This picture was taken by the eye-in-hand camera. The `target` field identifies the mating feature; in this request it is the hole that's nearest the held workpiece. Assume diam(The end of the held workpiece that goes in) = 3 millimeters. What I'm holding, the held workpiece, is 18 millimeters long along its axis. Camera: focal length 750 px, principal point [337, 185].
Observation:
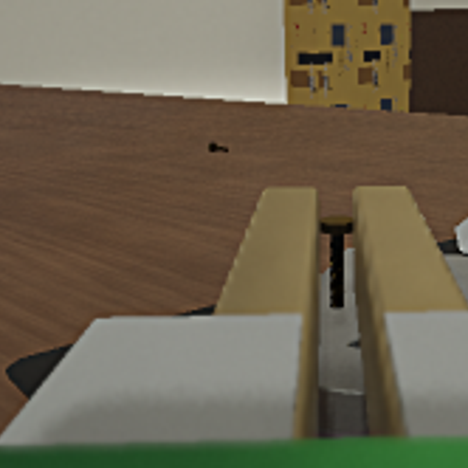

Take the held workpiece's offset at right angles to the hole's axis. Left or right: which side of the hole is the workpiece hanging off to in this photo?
left
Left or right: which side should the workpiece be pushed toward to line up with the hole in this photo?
right
